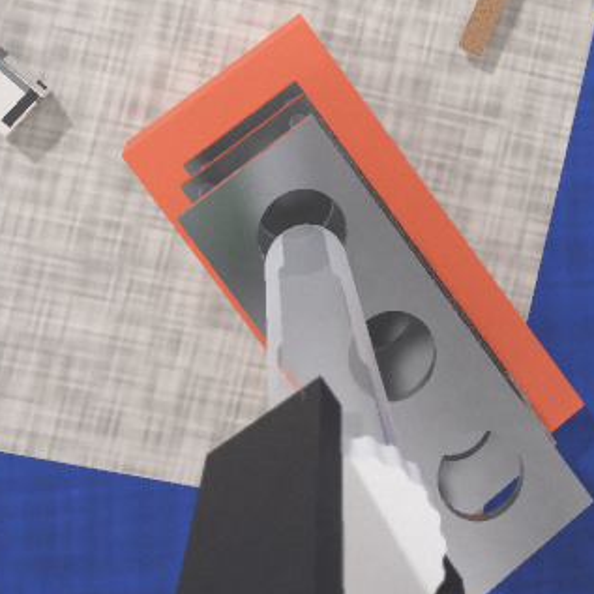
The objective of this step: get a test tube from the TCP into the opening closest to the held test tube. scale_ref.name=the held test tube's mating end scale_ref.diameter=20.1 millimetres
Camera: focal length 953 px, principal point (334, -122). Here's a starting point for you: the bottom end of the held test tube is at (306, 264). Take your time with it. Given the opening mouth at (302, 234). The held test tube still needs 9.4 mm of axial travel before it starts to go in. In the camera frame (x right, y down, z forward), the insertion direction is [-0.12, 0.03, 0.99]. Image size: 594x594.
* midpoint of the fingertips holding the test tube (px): (334, 512)
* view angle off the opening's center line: 19°
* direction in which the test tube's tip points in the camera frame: [-0.08, 0.07, 0.99]
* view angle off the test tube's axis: 19°
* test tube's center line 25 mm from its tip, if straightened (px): (317, 306)
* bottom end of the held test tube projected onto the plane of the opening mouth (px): (302, 251)
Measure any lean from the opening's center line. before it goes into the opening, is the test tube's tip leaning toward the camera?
no
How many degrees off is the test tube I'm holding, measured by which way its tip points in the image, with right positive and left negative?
2°
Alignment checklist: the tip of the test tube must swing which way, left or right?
left
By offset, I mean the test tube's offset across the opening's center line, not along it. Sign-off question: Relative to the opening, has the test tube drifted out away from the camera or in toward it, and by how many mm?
Out away from the camera, 4 mm
